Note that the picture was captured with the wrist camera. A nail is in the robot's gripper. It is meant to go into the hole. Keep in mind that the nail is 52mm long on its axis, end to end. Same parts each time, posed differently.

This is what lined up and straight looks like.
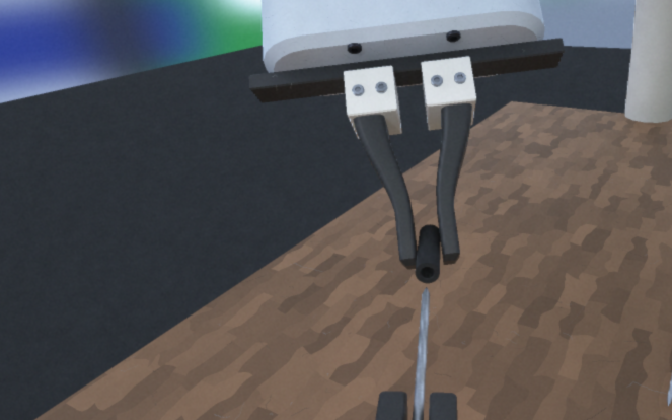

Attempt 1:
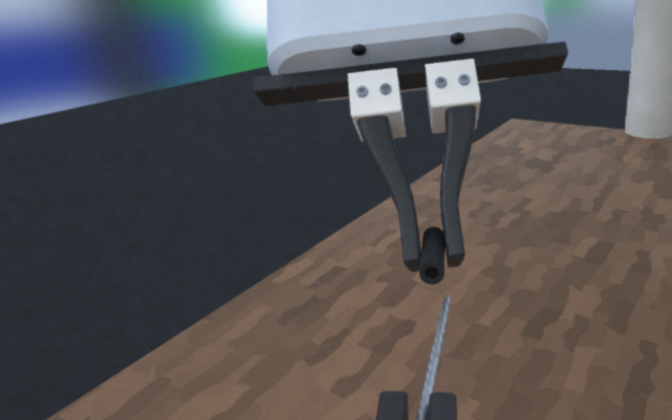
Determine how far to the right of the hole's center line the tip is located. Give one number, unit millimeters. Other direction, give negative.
5.0

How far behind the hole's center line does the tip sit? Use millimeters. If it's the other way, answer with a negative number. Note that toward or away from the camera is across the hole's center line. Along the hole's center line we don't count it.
3.8

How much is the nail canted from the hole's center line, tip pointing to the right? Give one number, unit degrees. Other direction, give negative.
7
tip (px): [448, 295]
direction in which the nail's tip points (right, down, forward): [0.15, -0.37, 0.92]

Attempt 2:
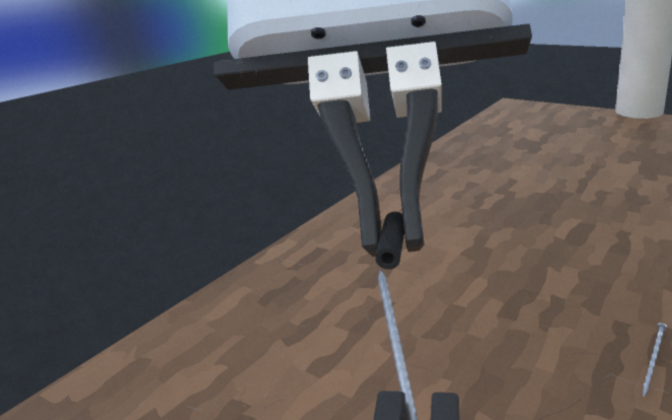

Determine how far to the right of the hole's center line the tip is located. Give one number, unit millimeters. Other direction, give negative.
-1.4

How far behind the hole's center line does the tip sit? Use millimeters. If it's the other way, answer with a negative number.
-2.2

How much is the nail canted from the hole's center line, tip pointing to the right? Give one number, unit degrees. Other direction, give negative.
-17
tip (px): [380, 270]
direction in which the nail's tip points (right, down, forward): [-0.23, -0.56, 0.80]

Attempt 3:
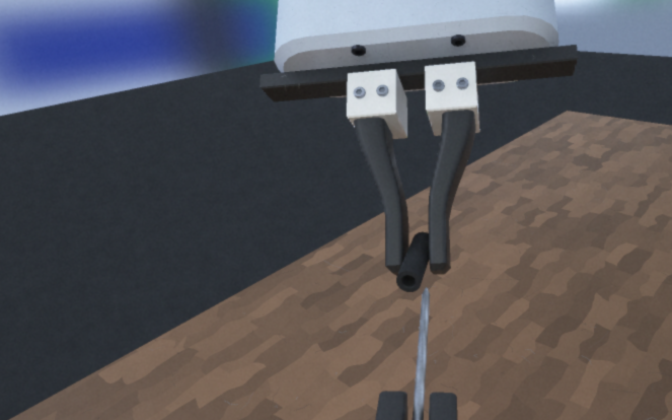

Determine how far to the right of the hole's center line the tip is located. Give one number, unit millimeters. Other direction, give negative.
5.6

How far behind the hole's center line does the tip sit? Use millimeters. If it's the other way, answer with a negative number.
-1.8

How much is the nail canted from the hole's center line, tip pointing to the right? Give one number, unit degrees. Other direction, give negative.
-8
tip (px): [426, 287]
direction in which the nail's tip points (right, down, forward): [0.03, -0.42, 0.91]
